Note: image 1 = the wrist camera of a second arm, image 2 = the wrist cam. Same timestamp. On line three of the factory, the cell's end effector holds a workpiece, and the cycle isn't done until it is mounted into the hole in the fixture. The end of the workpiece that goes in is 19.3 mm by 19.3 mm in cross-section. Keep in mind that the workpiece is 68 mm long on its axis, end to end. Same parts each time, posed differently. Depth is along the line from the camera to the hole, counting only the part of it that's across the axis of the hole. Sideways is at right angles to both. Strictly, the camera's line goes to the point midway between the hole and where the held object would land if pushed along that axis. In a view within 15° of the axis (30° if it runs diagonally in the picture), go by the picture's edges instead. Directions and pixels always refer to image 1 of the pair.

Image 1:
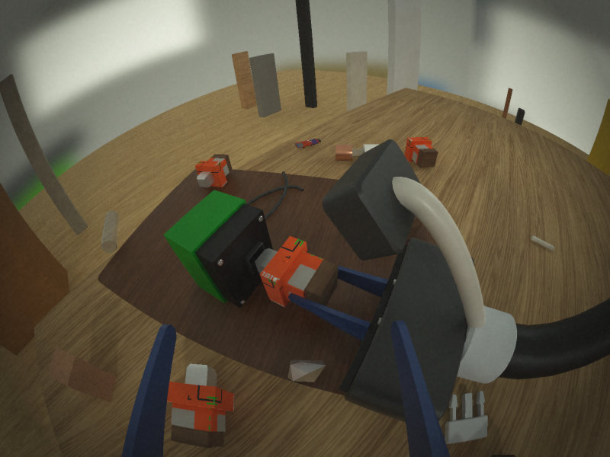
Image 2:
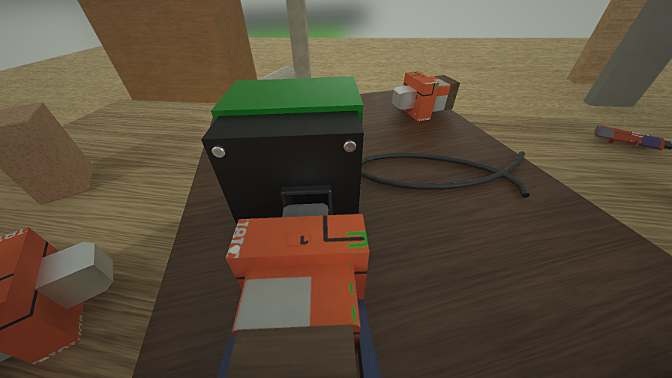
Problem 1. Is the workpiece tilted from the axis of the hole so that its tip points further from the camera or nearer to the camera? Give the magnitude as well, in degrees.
0.0°

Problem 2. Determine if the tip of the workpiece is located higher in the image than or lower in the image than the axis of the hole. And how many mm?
0 mm

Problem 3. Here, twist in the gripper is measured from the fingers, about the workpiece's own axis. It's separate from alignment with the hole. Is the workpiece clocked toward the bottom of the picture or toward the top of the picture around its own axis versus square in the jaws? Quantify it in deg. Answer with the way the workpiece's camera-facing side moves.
0.0°

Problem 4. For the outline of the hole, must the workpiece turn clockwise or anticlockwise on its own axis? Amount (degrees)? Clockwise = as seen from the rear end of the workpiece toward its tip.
0.0°
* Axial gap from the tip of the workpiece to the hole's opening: 4 mm

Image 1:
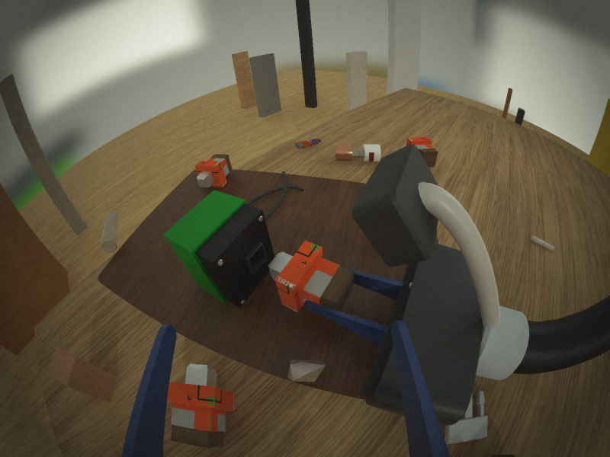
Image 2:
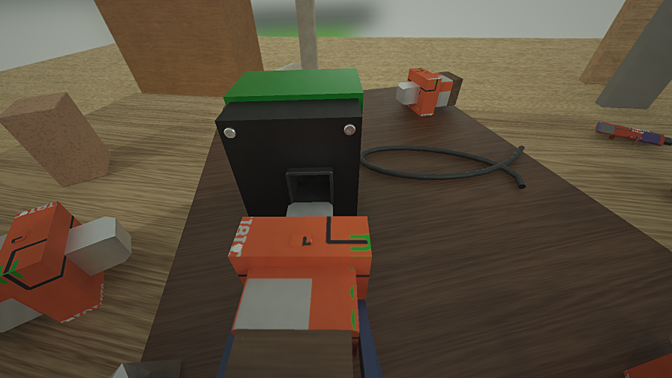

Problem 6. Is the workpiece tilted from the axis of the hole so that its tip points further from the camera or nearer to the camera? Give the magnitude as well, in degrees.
Nearer, 0.9°

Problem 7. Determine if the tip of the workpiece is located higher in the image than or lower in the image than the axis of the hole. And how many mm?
Higher, 2 mm

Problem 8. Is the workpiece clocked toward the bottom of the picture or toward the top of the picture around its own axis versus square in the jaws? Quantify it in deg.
Down, 0.1°

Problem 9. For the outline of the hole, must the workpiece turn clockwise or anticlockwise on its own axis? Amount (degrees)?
0.0°
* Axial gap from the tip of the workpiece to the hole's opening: 17 mm

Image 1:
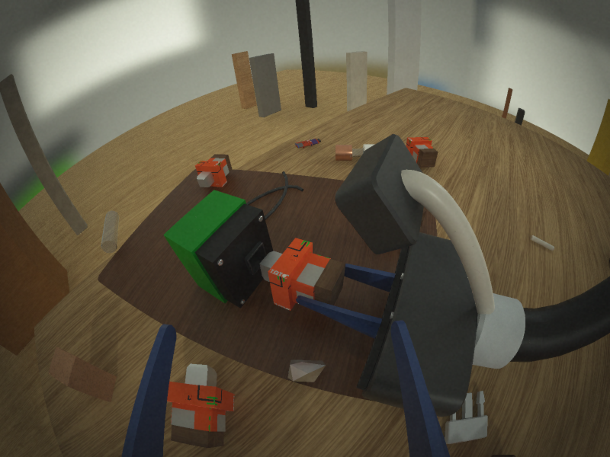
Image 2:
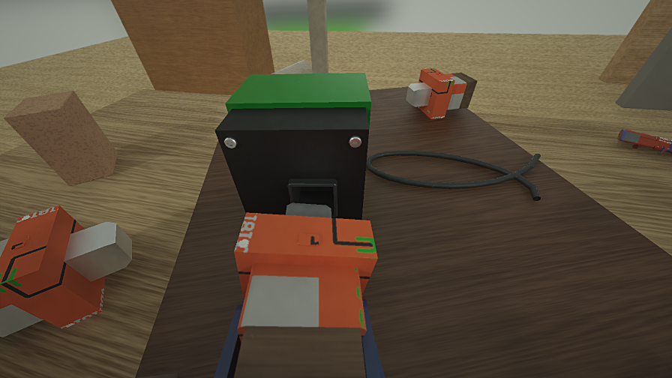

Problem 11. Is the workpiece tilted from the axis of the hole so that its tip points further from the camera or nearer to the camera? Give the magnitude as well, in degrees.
Nearer, 0.9°

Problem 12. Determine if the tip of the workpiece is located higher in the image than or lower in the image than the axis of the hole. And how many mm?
Lower, 1 mm

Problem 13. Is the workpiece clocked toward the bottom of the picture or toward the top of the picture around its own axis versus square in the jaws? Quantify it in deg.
Up, 9.0°

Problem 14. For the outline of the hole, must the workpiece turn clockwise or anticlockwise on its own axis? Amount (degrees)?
Anticlockwise, 9.0°
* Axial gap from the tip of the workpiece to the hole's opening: 10 mm

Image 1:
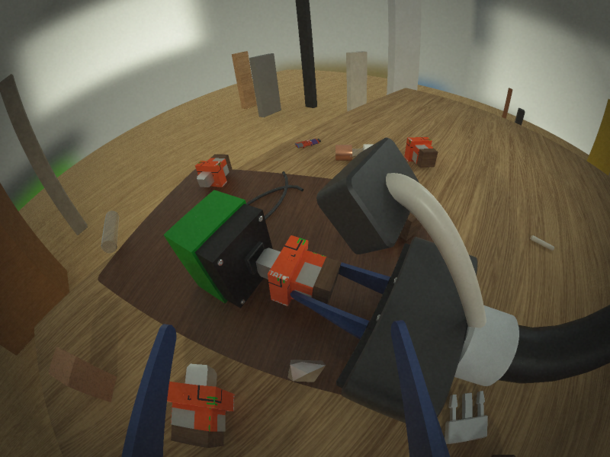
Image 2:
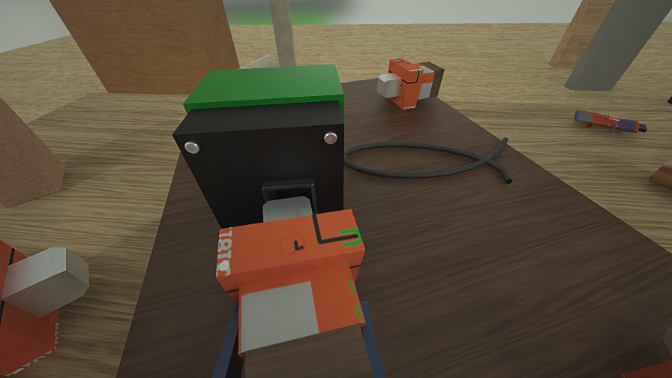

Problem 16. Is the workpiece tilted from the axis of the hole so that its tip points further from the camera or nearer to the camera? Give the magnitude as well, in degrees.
Nearer, 9.1°

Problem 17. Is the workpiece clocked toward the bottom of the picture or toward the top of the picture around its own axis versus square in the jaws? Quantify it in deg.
Up, 4.3°

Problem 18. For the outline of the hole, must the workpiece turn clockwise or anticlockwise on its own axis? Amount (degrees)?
Anticlockwise, 3.5°
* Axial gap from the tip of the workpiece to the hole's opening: 5 mm

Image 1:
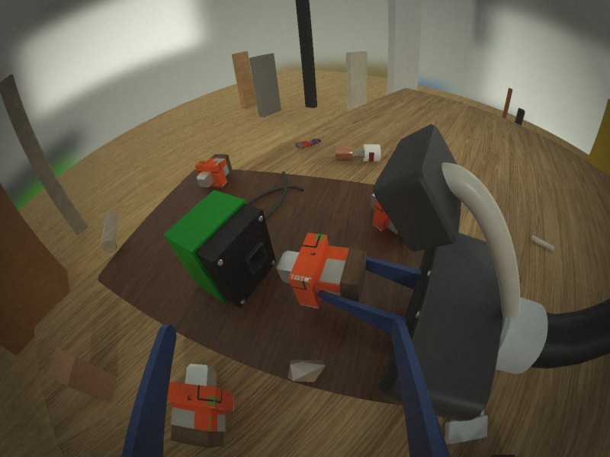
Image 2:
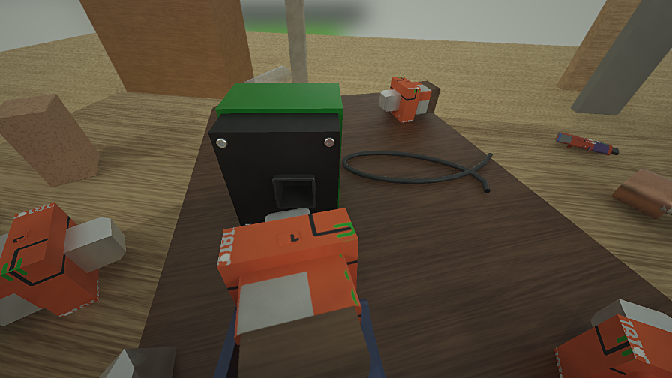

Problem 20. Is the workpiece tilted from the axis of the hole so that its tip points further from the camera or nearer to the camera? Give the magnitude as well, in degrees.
0.0°

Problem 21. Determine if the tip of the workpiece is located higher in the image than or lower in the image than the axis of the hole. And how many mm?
Higher, 3 mm

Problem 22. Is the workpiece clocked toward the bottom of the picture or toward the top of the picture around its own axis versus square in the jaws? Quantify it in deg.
Down, 0.5°

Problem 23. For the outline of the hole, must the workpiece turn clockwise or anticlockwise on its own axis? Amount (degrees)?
Clockwise, 2.2°
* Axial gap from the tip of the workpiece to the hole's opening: 27 mm
